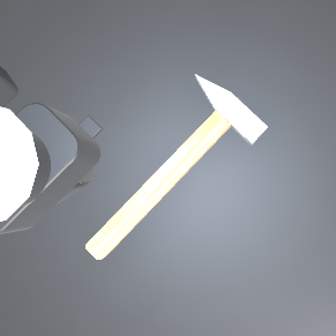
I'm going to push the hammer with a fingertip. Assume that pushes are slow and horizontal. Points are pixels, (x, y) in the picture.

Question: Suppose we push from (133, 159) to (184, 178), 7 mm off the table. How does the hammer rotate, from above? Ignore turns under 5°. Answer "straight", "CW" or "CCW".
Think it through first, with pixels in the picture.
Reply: In the picture, it goes mostly right.
The center of mass is at (224, 120).
The push's line passes below the center of mass.
Pushing right, below the center of mass, turns it counterclockwise.
Answer: CCW
